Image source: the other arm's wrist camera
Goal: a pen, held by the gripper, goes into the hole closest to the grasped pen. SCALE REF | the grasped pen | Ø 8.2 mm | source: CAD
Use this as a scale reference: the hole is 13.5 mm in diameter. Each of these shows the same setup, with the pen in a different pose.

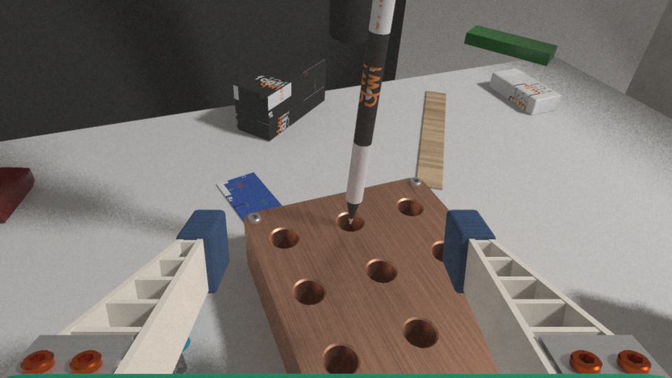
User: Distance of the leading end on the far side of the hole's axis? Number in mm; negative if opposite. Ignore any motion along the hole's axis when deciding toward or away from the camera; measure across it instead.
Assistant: -4.2

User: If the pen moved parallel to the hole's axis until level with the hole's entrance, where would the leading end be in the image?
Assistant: [349, 227]

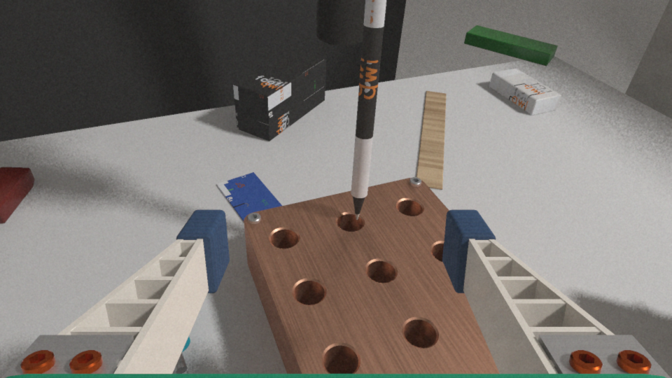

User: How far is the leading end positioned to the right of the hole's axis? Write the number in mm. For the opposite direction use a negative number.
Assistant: 3.3

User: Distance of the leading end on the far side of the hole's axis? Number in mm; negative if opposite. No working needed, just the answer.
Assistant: 1.9

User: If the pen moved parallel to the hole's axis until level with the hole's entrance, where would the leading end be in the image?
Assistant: [356, 219]

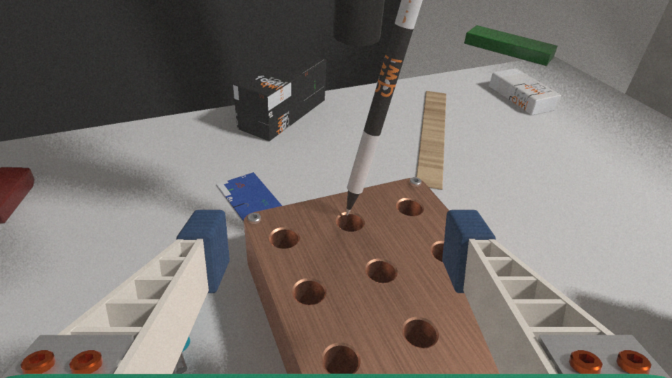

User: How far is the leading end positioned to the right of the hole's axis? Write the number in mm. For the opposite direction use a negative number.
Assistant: -2.0

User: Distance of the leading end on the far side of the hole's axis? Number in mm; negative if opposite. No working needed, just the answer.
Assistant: 4.0

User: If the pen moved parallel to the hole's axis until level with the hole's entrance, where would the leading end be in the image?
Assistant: [346, 216]

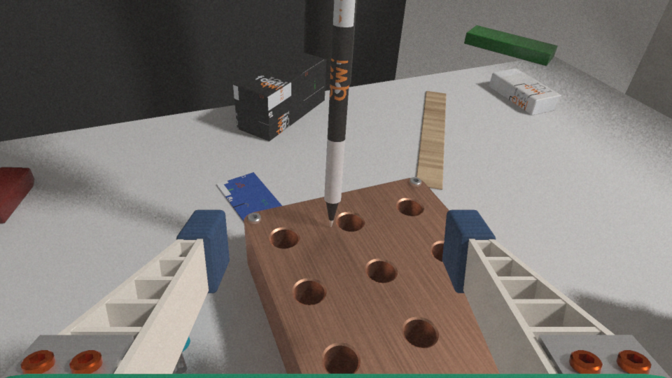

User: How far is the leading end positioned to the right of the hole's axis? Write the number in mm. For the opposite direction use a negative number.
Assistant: -9.6

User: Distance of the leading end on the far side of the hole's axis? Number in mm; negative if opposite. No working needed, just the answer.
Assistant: -5.7

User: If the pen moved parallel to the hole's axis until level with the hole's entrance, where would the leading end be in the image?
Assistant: [330, 227]

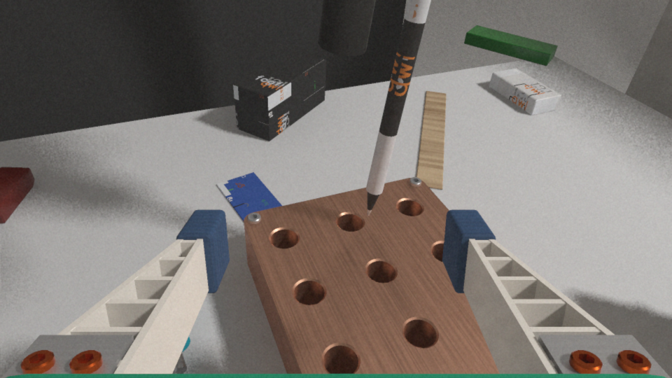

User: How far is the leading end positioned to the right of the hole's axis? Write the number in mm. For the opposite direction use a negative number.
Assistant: 8.7

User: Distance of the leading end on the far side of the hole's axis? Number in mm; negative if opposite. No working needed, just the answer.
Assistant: -0.4

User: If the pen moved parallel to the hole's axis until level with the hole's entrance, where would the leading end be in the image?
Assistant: [367, 224]

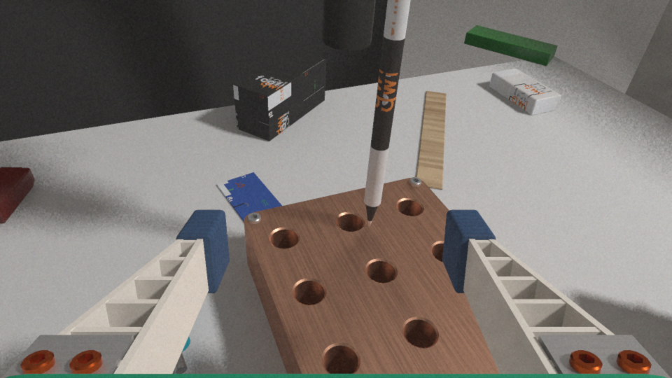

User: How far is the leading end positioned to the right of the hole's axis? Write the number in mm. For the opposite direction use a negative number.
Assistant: 9.8

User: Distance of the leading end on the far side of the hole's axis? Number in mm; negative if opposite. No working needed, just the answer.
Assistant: -2.5

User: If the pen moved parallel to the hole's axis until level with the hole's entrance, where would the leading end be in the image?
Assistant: [368, 227]

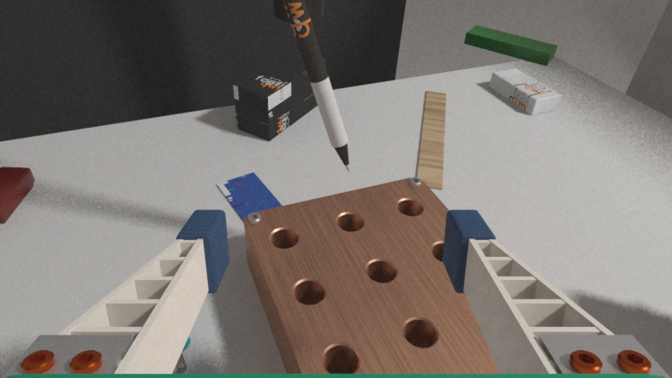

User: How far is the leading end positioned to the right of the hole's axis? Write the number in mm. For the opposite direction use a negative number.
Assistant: -3.0

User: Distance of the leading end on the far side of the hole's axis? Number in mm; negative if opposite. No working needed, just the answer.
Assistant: 3.3

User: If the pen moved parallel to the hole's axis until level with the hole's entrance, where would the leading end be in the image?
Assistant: [344, 216]

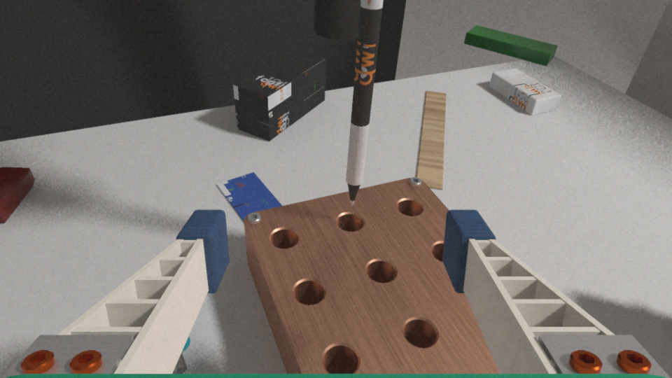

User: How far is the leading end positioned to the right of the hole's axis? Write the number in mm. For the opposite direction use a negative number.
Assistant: 0.0

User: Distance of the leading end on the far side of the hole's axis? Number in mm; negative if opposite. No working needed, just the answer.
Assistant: 0.0

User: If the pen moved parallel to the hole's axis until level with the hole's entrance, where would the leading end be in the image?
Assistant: [350, 221]
